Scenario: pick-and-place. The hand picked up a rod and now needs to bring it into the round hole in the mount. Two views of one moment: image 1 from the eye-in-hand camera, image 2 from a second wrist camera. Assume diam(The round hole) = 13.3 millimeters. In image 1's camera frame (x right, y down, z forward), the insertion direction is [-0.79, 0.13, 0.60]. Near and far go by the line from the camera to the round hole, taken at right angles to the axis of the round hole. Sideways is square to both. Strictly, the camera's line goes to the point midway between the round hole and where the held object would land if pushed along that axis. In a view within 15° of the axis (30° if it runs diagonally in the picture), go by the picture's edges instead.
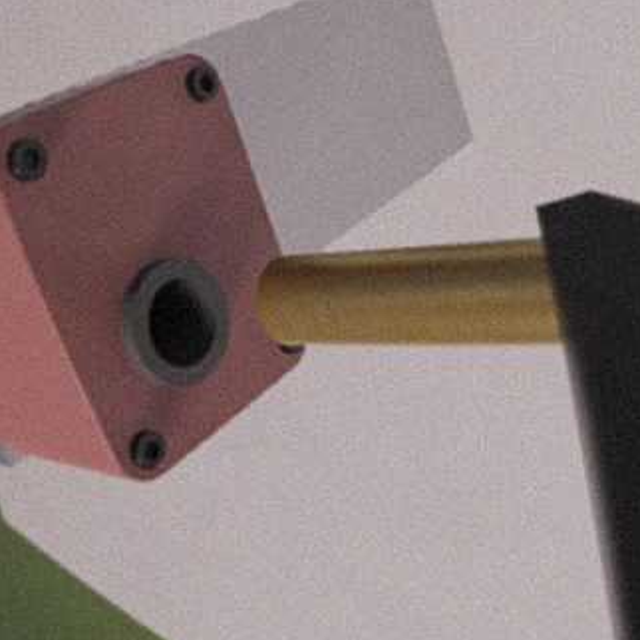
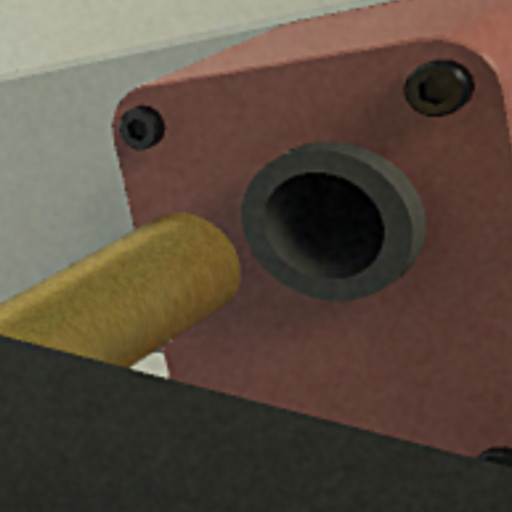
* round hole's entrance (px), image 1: [183, 322]
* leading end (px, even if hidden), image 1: [280, 299]
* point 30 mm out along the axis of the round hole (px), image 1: [340, 323]
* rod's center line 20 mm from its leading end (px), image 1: [392, 297]
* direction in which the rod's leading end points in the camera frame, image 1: [-0.78, 0.12, 0.61]
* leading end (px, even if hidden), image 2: [193, 259]
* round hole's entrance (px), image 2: [321, 226]
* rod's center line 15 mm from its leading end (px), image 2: [117, 304]
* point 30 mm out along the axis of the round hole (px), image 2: [171, 319]
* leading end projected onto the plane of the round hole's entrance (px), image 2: [252, 224]
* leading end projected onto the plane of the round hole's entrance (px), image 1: [220, 301]
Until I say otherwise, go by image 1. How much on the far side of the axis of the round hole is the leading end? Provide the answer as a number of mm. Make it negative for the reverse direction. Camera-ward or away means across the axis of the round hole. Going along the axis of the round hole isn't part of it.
+7.4
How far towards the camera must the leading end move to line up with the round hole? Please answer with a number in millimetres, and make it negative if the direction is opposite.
+7.4
